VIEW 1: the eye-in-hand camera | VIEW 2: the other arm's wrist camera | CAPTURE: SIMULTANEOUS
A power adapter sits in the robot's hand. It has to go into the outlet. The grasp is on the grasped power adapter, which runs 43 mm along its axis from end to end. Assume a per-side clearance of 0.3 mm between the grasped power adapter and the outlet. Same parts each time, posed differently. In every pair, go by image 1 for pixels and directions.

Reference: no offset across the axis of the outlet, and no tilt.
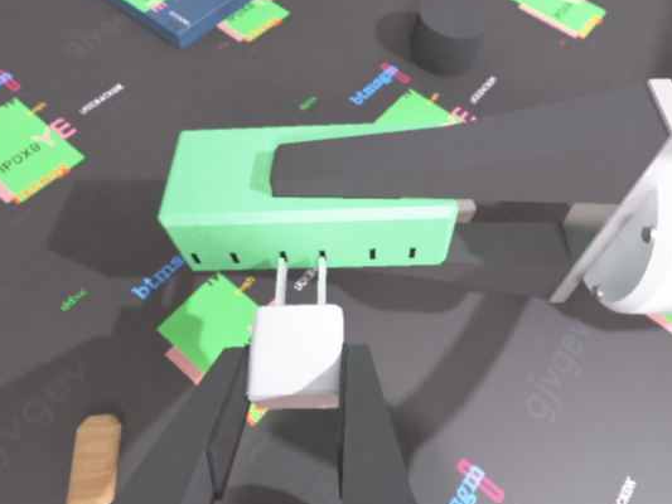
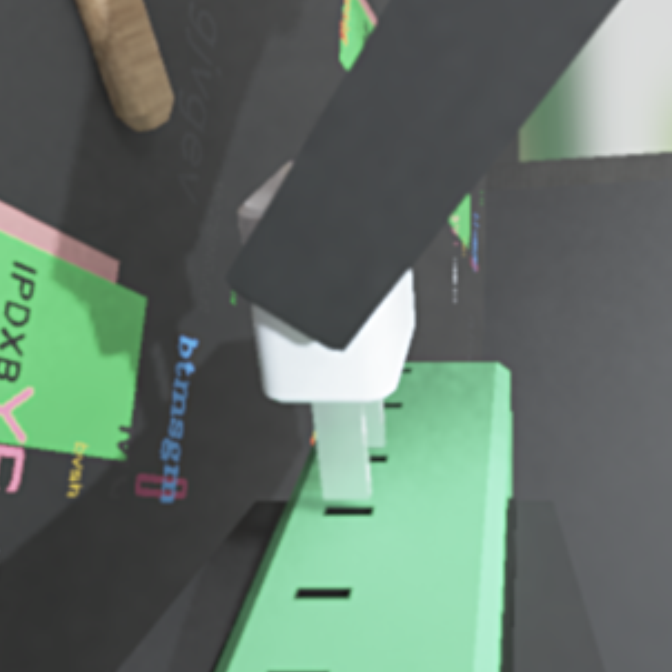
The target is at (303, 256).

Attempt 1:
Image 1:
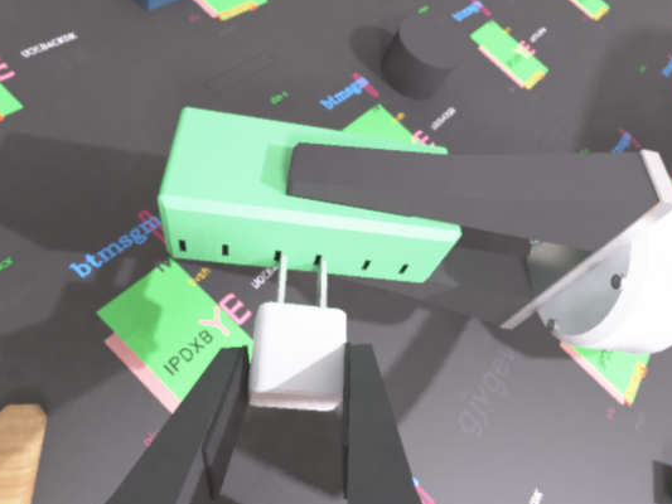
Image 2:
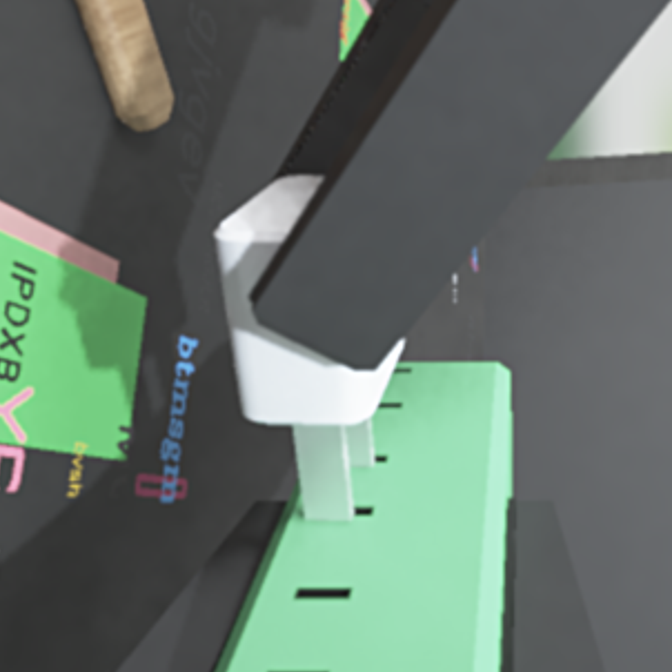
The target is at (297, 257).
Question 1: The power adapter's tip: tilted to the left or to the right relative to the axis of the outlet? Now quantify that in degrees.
0°
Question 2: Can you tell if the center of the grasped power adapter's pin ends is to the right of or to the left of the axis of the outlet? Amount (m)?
right, 0.0017 m
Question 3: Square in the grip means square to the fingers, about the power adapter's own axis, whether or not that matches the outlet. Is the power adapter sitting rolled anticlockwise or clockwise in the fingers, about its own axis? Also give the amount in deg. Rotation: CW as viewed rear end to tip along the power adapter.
clockwise, 18°
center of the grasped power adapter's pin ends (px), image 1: (302, 261)

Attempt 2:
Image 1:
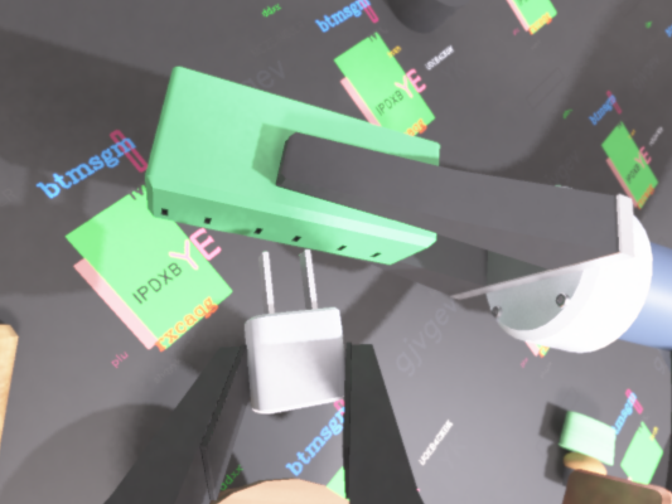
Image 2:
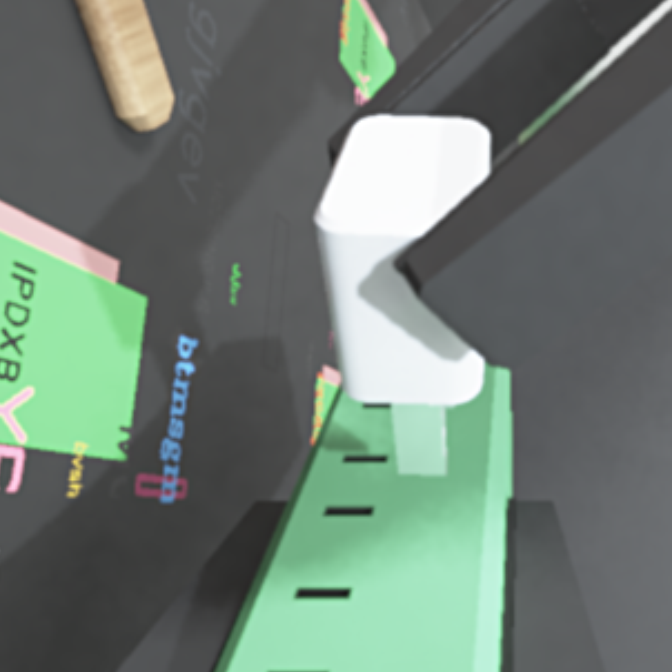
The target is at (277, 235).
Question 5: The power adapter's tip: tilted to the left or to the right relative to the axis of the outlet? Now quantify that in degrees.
left, 14°
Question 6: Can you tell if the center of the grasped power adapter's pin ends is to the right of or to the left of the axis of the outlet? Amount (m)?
right, 0.0028 m
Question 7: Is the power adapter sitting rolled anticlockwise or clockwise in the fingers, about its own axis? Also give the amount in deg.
clockwise, 24°
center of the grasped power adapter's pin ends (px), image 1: (284, 252)

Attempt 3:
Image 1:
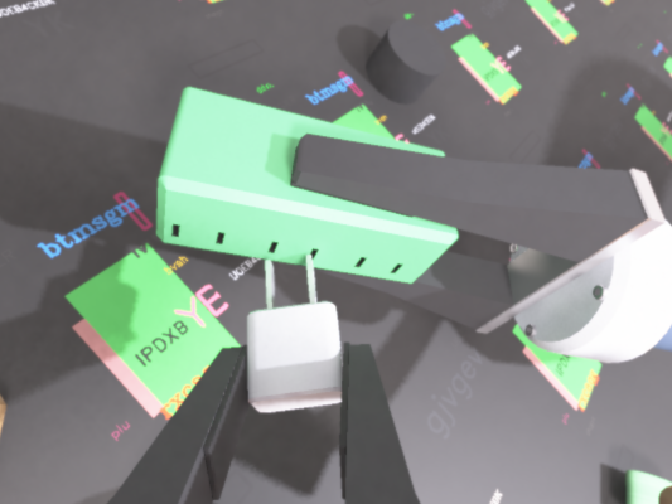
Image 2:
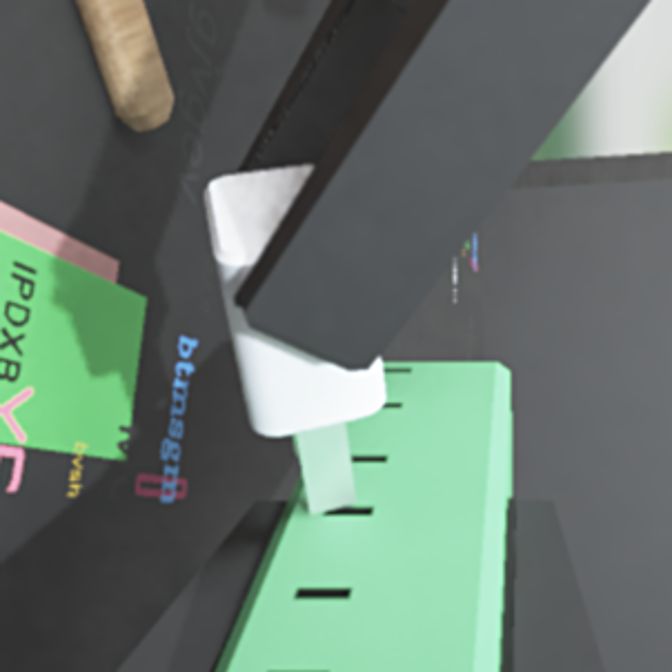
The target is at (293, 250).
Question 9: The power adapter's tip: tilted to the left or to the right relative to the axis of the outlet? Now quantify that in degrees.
left, 7°
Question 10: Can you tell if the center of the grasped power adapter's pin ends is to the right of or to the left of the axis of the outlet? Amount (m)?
left, 0.0010 m
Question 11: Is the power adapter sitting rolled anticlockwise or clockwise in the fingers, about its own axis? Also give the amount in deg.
0°
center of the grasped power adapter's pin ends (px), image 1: (289, 260)

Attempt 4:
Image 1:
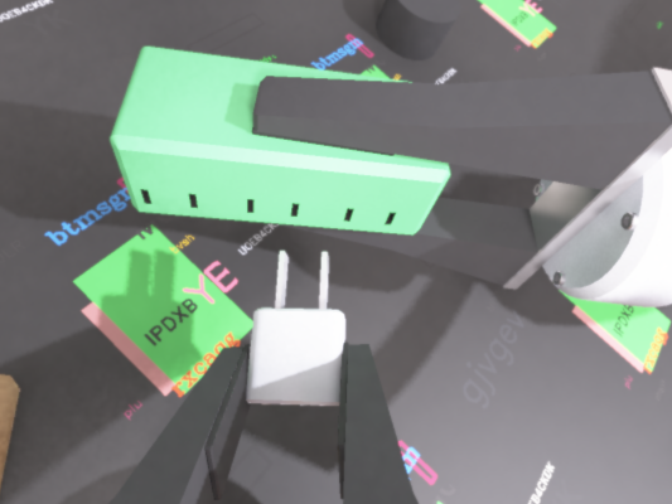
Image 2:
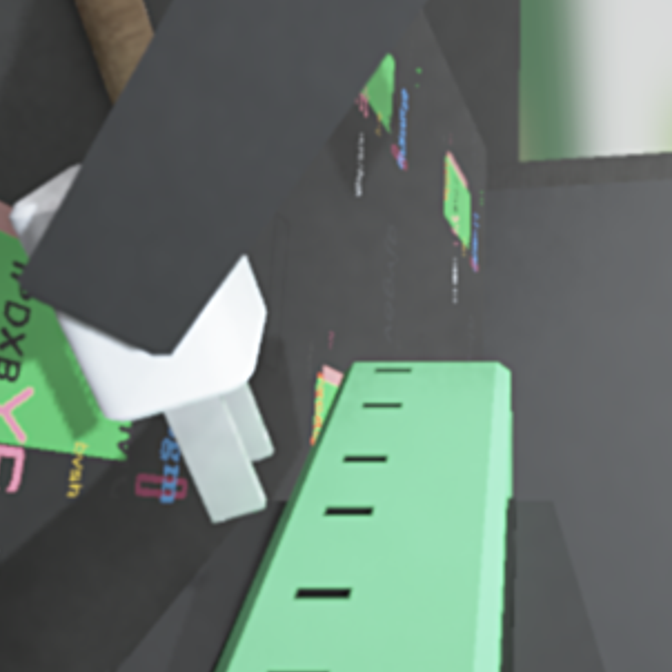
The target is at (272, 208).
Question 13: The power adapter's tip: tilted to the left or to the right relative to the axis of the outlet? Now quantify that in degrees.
right, 1°
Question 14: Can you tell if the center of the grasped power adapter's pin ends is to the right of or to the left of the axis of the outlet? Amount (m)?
right, 0.0102 m
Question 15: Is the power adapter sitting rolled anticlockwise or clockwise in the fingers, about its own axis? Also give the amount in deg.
0°
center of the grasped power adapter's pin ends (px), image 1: (304, 253)

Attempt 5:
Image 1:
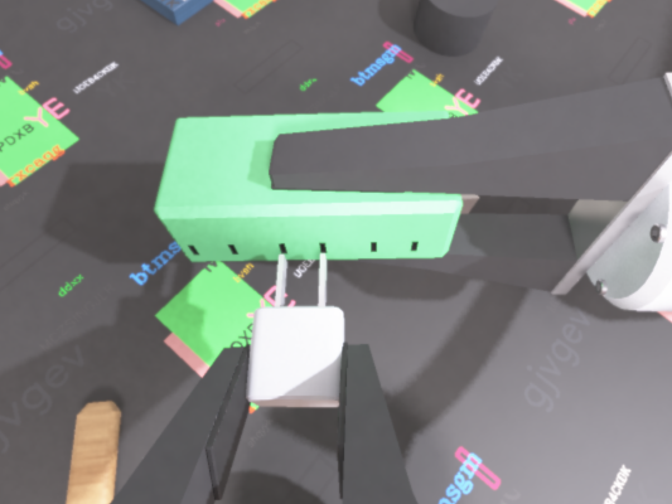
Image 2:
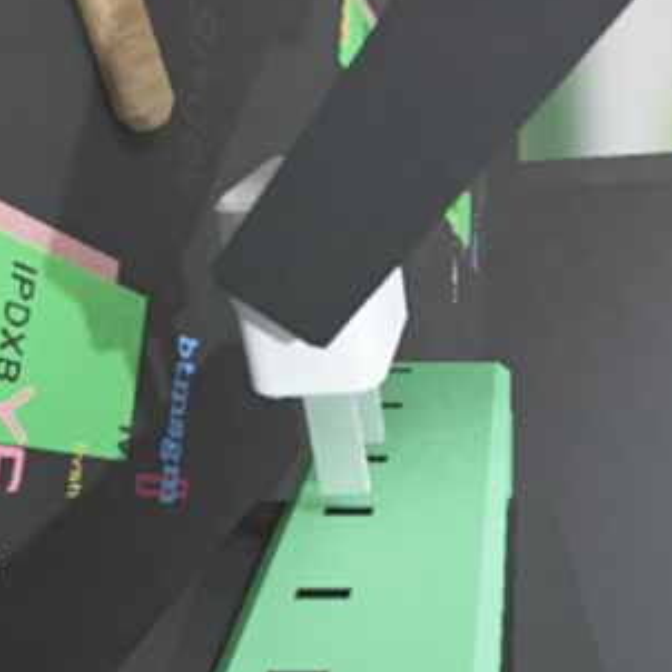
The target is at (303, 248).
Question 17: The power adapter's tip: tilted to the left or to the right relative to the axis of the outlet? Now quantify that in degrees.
0°
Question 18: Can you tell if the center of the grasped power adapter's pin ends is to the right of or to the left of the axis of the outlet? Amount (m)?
right, 0.0002 m
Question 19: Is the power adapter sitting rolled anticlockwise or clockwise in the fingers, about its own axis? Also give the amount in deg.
clockwise, 1°
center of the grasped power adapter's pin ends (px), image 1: (303, 257)
